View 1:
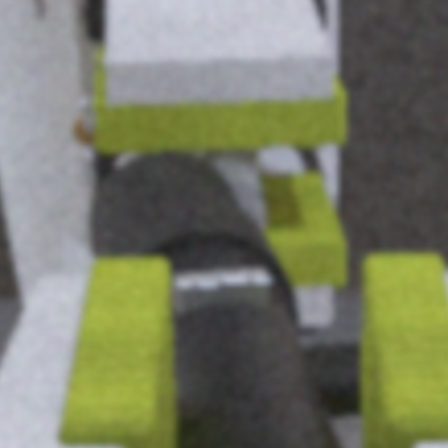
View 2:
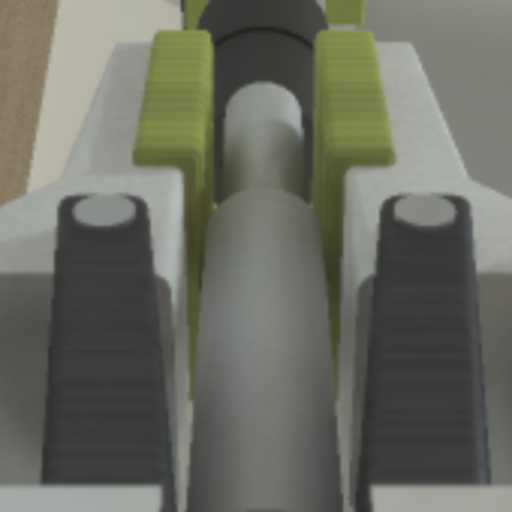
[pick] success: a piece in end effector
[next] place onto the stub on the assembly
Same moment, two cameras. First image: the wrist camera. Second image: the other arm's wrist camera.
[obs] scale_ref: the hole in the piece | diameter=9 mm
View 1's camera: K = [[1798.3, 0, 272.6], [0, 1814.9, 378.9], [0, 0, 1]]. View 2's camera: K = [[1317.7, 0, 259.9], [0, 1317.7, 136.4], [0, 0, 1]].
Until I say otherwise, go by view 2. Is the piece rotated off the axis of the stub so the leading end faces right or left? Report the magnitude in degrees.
0 degrees

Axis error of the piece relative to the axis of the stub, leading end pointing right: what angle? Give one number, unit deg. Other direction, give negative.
0

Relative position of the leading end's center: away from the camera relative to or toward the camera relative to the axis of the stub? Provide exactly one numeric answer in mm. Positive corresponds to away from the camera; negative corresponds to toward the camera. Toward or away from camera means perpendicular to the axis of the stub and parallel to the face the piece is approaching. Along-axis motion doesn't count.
+6.5

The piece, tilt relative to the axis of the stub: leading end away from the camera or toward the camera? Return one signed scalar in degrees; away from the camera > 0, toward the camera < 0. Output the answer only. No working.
+6

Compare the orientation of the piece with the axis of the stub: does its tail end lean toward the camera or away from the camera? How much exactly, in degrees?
Toward, 6 degrees

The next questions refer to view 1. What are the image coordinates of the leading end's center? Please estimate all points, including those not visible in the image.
(164,224)

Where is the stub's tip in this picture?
(226,217)

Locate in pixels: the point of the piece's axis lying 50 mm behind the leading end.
(243,422)

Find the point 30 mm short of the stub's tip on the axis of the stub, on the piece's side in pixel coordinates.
(244,325)

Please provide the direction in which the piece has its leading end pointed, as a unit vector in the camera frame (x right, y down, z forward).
[-0.18, -0.39, 0.91]

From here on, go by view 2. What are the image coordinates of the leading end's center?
(261,164)

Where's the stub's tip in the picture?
(263,116)

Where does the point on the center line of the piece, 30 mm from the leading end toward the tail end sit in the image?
(263,32)

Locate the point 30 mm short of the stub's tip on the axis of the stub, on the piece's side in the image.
(262,10)

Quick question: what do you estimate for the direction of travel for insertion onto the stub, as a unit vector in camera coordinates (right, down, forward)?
[0.00, 0.47, -0.88]

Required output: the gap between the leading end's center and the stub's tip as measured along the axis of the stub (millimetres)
0.9 mm

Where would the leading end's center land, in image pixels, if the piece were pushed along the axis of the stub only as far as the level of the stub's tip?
(261,168)

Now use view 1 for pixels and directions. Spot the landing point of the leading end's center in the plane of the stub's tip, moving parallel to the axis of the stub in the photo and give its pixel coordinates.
(164,221)
